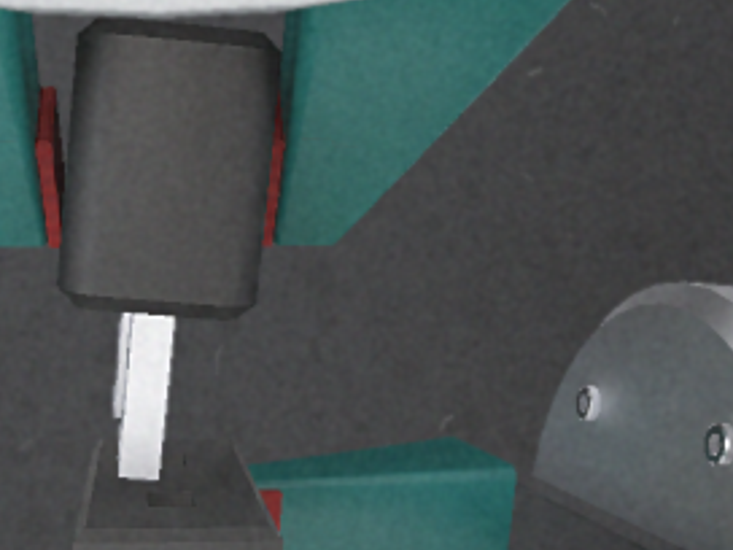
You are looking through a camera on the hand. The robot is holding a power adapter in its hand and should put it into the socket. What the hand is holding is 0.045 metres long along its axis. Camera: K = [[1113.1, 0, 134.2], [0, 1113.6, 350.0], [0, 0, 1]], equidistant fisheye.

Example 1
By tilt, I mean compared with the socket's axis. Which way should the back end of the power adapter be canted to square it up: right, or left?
It should be canted left.

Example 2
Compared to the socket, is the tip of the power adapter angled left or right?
Left.

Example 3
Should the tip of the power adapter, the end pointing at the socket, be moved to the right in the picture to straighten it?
Yes

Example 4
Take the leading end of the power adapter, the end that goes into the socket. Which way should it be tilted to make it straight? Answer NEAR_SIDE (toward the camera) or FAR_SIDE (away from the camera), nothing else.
NEAR_SIDE

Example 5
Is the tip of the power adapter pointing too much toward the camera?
No

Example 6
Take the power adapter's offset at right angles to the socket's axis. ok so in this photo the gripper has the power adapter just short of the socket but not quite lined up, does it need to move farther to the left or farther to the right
farther to the right

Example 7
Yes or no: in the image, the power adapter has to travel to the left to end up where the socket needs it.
No

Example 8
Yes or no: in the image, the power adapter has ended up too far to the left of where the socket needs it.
Yes
